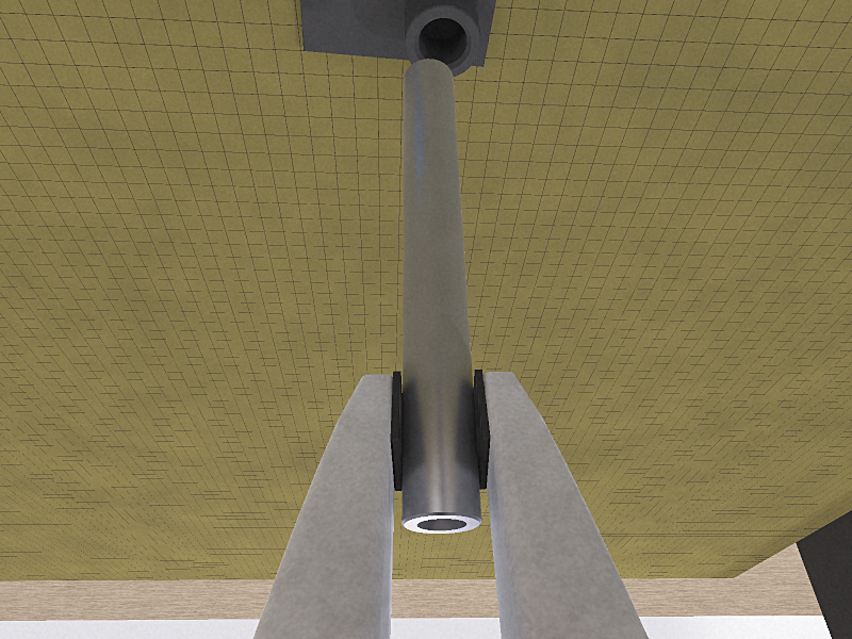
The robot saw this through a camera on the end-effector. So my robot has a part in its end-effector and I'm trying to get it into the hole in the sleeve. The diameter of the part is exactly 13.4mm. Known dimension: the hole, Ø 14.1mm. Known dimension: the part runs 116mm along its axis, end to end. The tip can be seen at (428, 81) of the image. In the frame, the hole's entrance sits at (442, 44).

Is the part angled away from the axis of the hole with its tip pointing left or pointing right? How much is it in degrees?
0 degrees
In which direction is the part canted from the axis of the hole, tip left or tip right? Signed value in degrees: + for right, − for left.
0
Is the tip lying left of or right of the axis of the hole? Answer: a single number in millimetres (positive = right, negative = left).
-4
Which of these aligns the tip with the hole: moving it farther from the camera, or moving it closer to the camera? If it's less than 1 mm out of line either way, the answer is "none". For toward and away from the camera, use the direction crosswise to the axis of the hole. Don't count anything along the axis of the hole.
none
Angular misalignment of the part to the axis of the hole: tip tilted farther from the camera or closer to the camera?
closer
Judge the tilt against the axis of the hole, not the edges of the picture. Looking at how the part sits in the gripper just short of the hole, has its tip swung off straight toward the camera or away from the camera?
Its tip has swung 5° toward the camera.
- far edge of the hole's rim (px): (443, 67)
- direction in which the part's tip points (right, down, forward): [-0.02, -0.85, 0.53]
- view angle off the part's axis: 37 degrees
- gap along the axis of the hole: 19 mm
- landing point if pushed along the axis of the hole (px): (427, 44)
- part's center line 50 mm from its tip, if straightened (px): (432, 209)
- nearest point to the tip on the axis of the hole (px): (445, 81)
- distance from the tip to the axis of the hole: 4 mm
